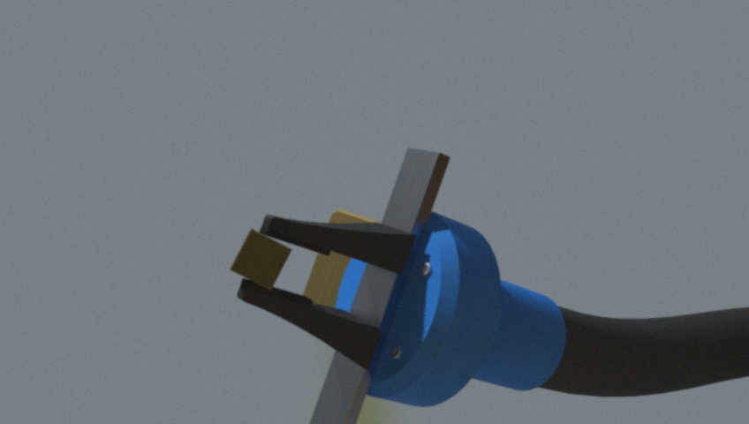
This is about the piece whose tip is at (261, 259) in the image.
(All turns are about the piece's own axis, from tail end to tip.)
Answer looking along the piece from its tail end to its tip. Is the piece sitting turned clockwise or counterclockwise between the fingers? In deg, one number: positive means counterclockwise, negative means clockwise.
7.7
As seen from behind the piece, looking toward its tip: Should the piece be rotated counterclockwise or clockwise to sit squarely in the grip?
clockwise
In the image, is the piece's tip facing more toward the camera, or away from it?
toward
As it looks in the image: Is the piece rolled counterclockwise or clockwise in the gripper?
clockwise
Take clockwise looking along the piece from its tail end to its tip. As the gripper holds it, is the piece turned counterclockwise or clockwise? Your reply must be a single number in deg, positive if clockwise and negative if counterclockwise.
-7.7
